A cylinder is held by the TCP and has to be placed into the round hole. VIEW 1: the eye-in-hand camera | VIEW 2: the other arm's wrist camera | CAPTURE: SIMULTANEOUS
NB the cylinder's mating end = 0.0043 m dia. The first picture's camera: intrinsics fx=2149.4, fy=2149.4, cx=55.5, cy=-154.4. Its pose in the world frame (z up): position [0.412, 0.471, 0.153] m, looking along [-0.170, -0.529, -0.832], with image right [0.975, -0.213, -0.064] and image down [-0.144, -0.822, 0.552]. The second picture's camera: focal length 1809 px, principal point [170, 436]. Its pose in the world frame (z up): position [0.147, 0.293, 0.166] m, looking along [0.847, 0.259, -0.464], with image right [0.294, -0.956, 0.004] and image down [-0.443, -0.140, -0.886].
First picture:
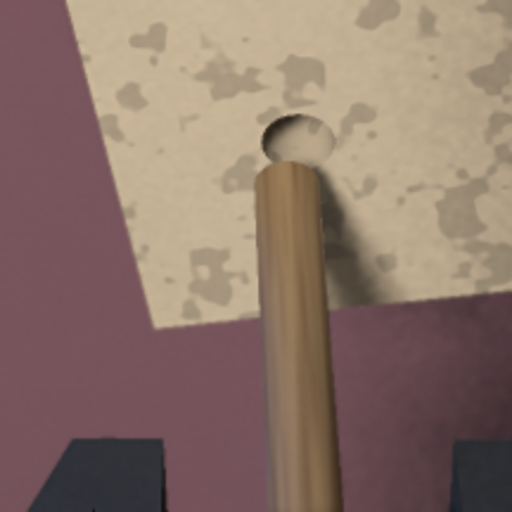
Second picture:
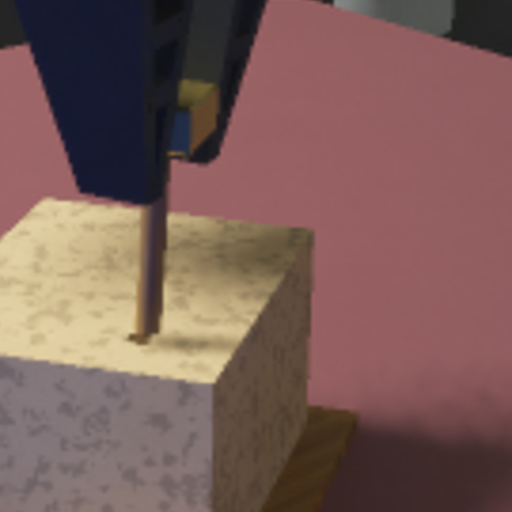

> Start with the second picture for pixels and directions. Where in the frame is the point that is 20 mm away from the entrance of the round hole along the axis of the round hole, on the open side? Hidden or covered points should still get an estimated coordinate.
[141, 222]
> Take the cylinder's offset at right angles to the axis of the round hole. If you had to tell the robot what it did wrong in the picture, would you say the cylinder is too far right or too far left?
I'd say it's too far right.
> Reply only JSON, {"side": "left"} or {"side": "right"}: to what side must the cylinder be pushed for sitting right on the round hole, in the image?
{"side": "left"}
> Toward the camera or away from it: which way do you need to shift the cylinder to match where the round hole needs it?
Away
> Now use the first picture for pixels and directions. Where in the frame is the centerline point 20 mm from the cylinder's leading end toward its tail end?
[300, 426]
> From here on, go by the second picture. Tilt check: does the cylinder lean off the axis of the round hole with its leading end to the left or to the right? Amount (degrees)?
left, 3°
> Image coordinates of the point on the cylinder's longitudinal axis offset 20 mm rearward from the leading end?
[154, 213]
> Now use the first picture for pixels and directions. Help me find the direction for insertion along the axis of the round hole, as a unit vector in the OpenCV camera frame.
[0.06, -0.55, 0.83]
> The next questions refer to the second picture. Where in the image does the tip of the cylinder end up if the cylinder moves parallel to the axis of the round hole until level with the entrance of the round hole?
[148, 342]
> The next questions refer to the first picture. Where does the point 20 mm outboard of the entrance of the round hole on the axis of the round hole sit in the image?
[308, 370]
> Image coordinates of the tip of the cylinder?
[286, 180]
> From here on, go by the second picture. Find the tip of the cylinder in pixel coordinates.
[148, 330]
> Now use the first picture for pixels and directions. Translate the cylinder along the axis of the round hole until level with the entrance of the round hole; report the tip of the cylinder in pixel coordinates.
[285, 159]
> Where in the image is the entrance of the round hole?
[298, 142]
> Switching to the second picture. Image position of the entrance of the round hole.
[141, 338]
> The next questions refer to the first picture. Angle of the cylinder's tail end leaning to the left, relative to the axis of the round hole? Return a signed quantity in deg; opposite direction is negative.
-1
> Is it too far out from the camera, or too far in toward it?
Too far out from the camera, 2 mm.
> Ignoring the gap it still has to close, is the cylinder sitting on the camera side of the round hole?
No
